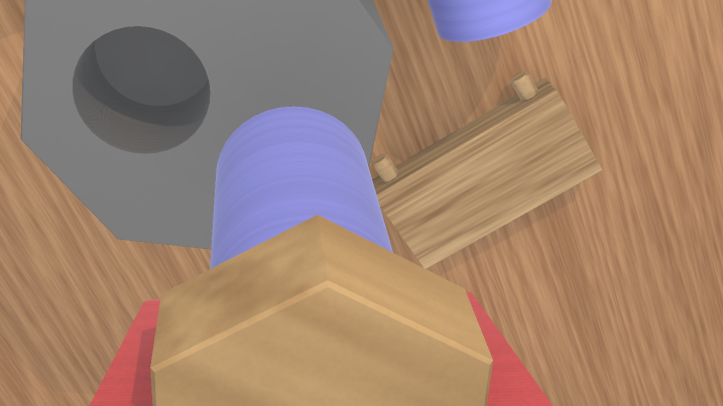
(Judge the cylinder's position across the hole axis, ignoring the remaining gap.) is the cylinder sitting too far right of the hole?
yes
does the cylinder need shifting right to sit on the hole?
no
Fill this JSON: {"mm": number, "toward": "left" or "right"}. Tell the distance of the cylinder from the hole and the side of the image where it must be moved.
{"mm": 32.9, "toward": "left"}
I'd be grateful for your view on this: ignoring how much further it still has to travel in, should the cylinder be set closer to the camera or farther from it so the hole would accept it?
closer
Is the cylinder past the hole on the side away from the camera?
Yes
